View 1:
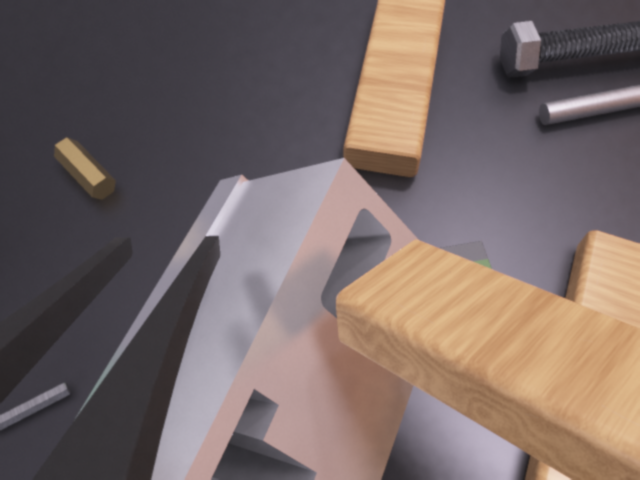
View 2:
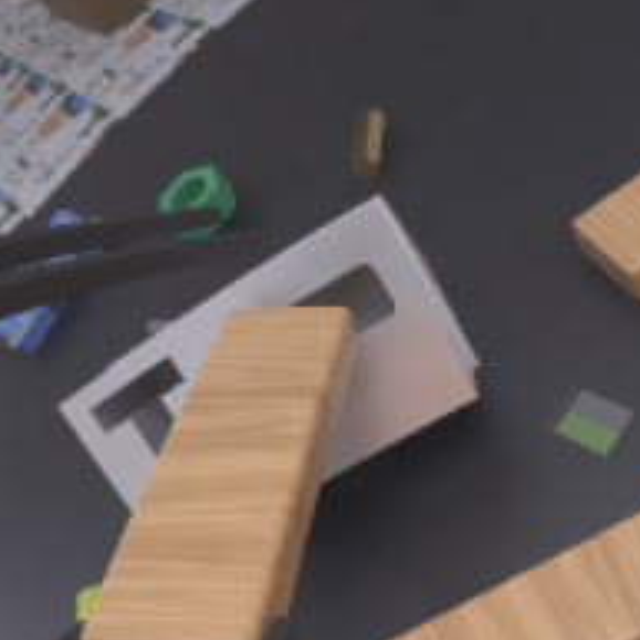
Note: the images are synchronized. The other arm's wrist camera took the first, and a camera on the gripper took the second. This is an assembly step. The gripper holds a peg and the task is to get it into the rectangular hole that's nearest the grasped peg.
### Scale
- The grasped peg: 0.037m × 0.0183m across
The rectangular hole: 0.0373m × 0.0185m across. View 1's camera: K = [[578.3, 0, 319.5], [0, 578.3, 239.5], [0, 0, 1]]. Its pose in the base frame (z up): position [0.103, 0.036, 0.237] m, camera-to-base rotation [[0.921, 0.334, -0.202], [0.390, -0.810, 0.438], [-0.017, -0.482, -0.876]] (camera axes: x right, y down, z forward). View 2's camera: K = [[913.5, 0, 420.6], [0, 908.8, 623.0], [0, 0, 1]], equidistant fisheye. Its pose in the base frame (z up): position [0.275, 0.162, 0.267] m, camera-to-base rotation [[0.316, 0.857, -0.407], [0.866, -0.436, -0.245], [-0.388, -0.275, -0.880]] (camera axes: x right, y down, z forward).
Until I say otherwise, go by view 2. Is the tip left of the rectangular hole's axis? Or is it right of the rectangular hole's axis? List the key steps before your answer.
Tip at (291, 332), rectangular hole at (331, 315)
Gap along the axis ≈ 14.9 mm
Pushed straight in, it lands at (299, 324)
Its miss has a component of 32.1 px left
Scale that way ≈ 3.28 px/mm
Offset = 32.1 / 3.28 = 9.8 mm
Final answer: Left
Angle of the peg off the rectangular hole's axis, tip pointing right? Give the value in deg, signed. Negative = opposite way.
5
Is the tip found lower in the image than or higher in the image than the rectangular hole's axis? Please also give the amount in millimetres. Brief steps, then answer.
Tip at (291, 332), rectangular hole at (331, 315)
Gap along the axis ≈ 14.9 mm
Pushed straight in, it lands at (299, 324)
Its miss has a component of 7.5 px down in the image
Scale that way ≈ 3.2 px/mm
Offset = 7.5 / 3.2 = 2.3 mm
Final answer: 2.3 mm lower
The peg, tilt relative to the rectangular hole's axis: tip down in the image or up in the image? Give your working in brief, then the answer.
Tip at (291, 332)
50 mm back along its center line: (251, 439)
If it were straight, that would be at (259, 366)
The difference has a component of 76.8 px down in the image
At about 3.97 px/mm, that's 76.8 / 3.97 = 19.3 mm
Its rear end leans asin(19.3 / 50) = 23° that way, so its tip points up in the image
Final answer: Up
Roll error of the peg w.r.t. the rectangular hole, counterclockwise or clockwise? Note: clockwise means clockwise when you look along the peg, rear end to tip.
Clockwise
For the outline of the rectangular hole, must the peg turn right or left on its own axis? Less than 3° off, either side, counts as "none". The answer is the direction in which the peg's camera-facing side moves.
Left
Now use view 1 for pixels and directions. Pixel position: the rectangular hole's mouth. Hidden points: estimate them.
(358, 267)
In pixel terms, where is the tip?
(378, 288)
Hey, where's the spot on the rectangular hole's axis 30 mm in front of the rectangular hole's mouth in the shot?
(436, 264)
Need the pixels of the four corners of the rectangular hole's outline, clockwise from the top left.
(362, 203), (394, 237), (354, 333), (317, 302)
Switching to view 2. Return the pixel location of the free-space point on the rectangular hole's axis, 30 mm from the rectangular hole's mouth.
(318, 331)
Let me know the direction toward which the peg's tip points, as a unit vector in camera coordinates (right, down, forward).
[0.10, -0.77, 0.63]
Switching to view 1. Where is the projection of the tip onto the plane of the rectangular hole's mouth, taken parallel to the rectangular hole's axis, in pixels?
(341, 288)
